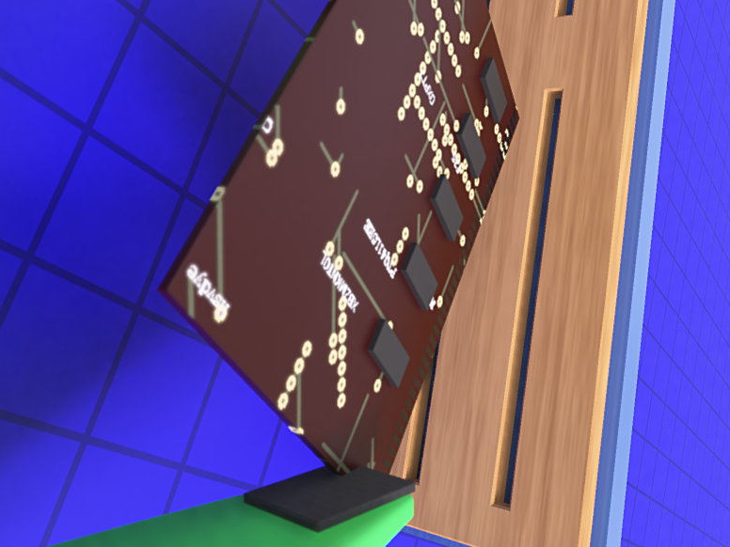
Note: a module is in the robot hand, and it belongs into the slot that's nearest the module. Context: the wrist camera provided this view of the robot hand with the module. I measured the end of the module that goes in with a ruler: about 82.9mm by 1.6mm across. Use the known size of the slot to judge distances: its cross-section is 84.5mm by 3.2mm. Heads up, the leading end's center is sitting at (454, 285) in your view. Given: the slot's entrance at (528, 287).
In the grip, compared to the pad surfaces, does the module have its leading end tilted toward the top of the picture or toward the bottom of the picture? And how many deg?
38° down
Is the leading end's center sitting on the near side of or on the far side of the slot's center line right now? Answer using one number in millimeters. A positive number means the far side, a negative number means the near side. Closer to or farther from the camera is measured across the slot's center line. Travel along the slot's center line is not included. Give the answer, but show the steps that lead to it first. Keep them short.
Leading end at (454, 285), slot at (528, 287)
Gap along the axis ≈ 23.8 mm
Pushed straight in, it lands at (511, 305)
Its miss has a component of 9.5 px to the far side
Scale that way ≈ 4.57 px/mm
Offset = 9.5 / 4.57 = 2.1 mm
Answer: 2.1
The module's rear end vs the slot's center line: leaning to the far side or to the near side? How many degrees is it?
2° to the near side
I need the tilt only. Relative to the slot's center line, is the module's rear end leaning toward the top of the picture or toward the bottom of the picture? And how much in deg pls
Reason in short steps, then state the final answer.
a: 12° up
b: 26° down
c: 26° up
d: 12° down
Leading end at (454, 285)
50 mm back along its center line: (358, 82)
If it were straight, that would be at (268, 220)
The difference has a component of 162.9 px toward the top of the picture
At about 7.51 px/mm, that's 162.9 / 7.51 = 21.7 mm
Its rear end leans asin(21.7 / 50) = 26° that way, so its leading end points toward the bottom of the picture
Answer: c
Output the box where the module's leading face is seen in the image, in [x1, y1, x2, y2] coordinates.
[371, 125, 517, 499]
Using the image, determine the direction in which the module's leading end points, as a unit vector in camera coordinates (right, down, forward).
[0.35, 0.62, 0.70]
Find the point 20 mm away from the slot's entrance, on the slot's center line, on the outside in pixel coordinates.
(482, 269)
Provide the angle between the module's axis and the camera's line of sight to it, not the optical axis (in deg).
37
